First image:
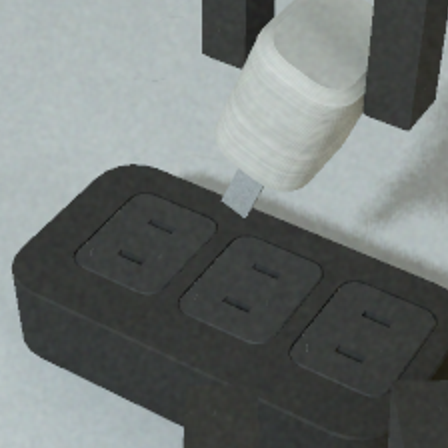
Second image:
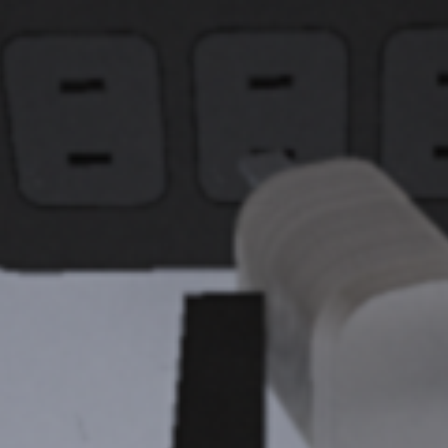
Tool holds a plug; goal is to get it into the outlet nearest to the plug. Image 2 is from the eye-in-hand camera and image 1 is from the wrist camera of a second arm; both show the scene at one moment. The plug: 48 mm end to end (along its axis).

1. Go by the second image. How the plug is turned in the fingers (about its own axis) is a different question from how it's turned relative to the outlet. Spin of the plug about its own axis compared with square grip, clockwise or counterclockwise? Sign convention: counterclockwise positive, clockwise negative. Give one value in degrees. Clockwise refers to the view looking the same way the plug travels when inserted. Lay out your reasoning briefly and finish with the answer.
Across its tip, its midline runs from (238, 201) to (280, 193)
Square in the fingers, that would run from (238, 201) to (280, 193)
So it's rolled about 0°
So: 0
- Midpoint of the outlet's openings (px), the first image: (252, 287)
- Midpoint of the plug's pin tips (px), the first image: (249, 192)
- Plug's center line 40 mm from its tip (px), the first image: (319, 64)
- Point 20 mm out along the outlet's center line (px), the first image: (253, 221)
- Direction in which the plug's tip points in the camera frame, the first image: [-0.33, 0.48, 0.81]
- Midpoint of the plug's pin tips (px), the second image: (259, 197)
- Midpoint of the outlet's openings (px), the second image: (271, 119)
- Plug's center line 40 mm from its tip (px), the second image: (378, 347)
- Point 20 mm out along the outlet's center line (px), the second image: (272, 182)
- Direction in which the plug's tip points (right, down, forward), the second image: [-0.38, -0.50, 0.78]
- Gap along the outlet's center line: 26.5 mm
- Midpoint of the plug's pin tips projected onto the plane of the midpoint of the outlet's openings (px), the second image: (260, 112)
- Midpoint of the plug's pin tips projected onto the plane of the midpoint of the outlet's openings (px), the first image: (248, 281)
